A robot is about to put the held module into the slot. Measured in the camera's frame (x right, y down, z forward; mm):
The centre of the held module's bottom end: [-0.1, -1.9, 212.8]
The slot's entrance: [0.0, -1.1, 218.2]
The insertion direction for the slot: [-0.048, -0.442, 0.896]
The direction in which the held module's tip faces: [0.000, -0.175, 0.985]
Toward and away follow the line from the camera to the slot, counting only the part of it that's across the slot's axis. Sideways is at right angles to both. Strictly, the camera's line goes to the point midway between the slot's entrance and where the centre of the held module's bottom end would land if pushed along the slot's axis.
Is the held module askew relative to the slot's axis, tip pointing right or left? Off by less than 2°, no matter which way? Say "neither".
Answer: neither

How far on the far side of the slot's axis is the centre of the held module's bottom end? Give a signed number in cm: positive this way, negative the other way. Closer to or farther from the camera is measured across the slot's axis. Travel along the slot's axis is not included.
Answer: -0.31

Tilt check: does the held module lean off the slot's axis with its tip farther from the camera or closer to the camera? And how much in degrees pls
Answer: farther, 16.4°
